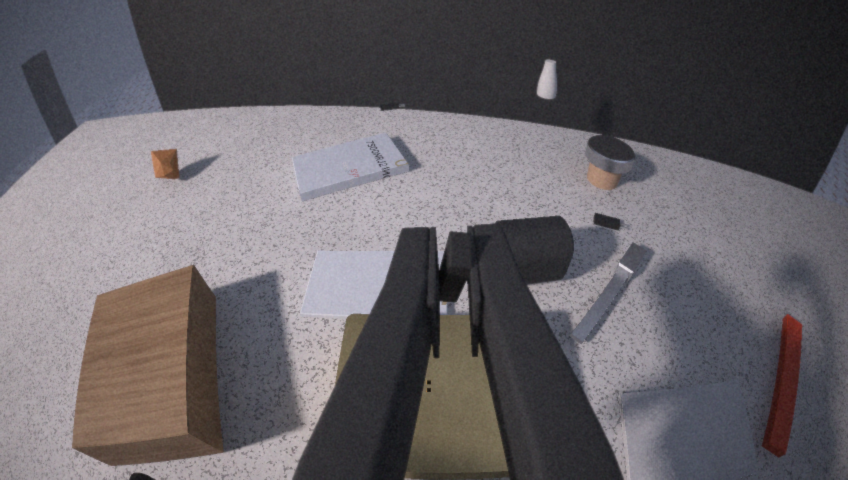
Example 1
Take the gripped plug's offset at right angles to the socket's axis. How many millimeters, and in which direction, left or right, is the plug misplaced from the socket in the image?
4.9 mm, right
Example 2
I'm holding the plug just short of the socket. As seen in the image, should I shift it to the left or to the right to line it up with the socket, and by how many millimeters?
To the left, 4.9 mm
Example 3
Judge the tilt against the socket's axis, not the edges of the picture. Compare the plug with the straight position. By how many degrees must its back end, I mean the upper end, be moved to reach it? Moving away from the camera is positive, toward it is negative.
+15°
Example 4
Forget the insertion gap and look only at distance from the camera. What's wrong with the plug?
Too close to the camera.
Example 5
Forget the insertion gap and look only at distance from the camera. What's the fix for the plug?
Move it away from the camera.
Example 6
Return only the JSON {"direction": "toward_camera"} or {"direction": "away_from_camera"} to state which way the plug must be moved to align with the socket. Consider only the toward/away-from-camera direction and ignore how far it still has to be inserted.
{"direction": "away_from_camera"}
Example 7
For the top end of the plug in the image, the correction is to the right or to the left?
left
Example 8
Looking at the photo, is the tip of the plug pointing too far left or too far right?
It's pointing too far left.
